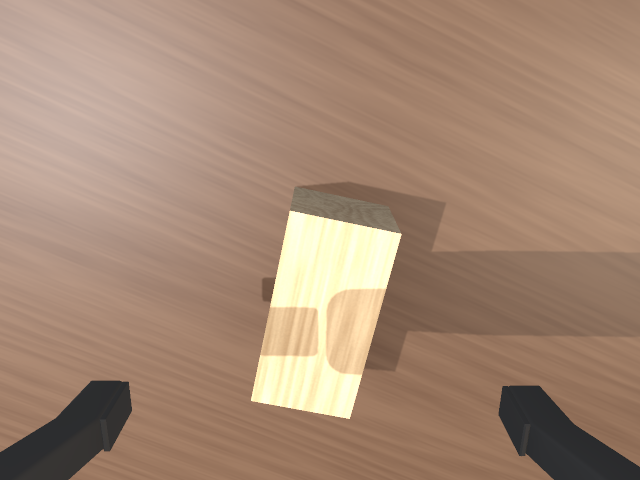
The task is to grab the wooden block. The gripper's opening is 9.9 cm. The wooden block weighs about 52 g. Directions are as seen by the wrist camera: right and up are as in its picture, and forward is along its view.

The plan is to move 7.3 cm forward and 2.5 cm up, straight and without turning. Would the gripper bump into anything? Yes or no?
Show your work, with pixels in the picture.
Path of the gripper's tip: (315, 397) to (317, 283)
Height above the table: 7.1 cm to -0.7 cm
After 7.1 cm, a finger hits the table at (443, 301).
Answer: Yes

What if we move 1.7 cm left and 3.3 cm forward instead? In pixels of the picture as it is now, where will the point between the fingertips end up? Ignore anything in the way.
(263, 367)

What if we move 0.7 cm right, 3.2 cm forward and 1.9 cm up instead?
(337, 311)

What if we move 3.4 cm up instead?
(315, 272)

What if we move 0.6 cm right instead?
(337, 397)
